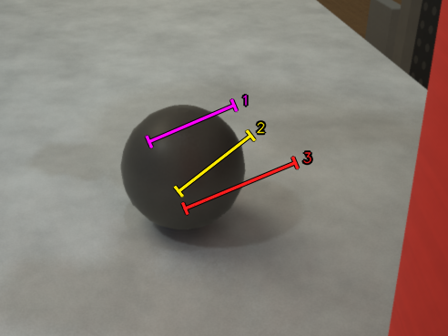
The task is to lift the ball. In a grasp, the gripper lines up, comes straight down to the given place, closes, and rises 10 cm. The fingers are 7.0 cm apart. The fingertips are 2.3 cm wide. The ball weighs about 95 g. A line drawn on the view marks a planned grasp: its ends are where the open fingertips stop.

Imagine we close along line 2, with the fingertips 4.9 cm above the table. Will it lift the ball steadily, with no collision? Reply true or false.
false
